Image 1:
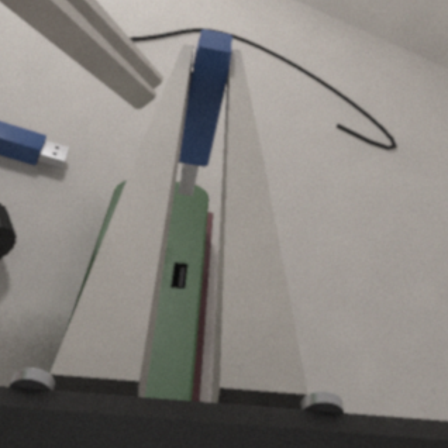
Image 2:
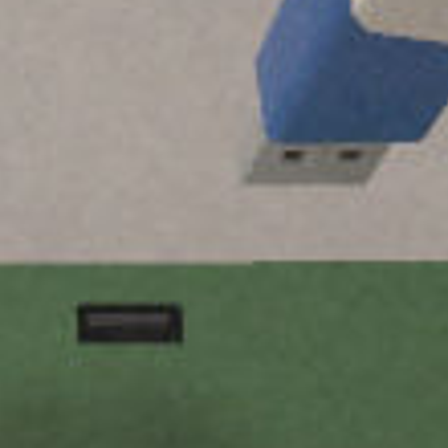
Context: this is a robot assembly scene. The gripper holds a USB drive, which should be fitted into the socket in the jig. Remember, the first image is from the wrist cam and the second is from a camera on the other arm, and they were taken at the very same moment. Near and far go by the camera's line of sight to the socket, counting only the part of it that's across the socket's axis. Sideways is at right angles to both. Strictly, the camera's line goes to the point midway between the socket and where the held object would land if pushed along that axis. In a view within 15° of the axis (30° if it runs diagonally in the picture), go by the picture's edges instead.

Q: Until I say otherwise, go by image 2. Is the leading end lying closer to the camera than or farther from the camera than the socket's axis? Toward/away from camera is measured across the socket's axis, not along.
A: farther
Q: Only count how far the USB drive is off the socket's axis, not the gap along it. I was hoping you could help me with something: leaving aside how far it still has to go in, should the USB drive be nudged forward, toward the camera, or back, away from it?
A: forward
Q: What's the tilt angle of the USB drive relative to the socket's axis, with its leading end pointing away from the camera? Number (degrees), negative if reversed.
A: -6
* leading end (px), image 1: (186, 183)
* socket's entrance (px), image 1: (179, 275)
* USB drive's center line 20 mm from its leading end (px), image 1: (197, 130)
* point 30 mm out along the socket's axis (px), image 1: (185, 207)
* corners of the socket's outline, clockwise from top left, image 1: (174, 262), (188, 263), (185, 289), (170, 287)
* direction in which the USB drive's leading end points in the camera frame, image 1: [-0.19, 0.88, 0.44]
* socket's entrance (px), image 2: (129, 324)
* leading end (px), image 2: (300, 165)
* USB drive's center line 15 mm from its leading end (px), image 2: (349, 80)
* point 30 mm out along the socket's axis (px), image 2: (179, 229)
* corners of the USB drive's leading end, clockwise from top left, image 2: (234, 145), (360, 144), (366, 186), (239, 187)
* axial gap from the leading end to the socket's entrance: 45.8 mm
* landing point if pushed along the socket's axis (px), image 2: (200, 323)
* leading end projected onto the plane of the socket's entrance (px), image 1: (177, 292)
